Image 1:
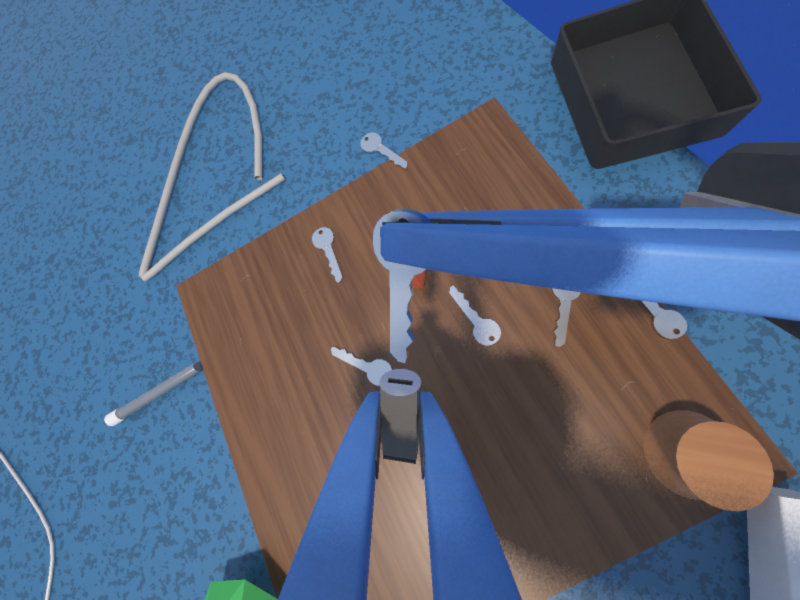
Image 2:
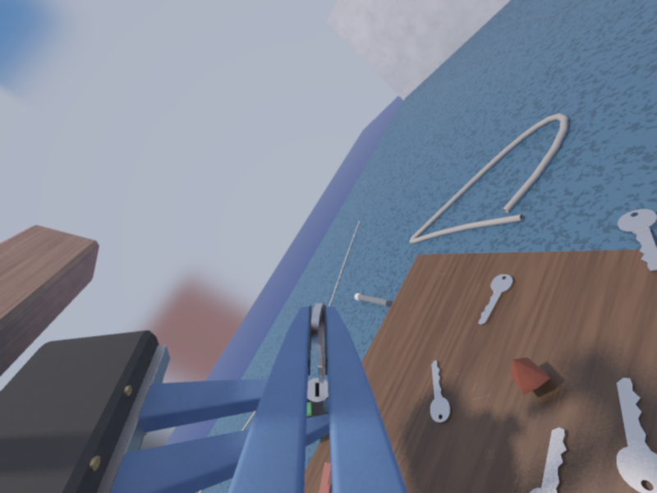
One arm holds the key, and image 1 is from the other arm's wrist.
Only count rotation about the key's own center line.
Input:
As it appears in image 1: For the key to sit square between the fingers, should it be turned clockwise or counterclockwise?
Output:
Counterclockwise

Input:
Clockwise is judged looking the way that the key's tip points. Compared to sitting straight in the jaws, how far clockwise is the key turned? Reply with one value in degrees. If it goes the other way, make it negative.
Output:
10.6

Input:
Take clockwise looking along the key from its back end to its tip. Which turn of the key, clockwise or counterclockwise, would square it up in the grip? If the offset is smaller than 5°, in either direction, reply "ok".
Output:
Counterclockwise

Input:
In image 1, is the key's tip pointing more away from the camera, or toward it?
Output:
Away

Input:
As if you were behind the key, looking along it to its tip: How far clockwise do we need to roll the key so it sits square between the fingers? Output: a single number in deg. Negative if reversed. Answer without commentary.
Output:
-10.6
